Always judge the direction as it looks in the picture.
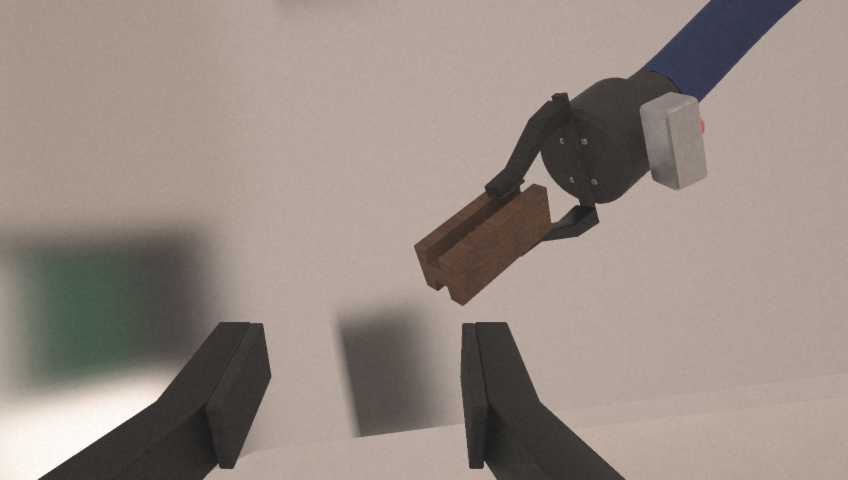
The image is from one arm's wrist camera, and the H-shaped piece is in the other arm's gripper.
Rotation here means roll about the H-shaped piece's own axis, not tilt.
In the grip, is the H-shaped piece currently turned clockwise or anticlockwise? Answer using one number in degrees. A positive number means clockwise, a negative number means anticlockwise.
10
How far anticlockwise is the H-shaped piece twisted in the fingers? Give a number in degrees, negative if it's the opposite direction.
-10
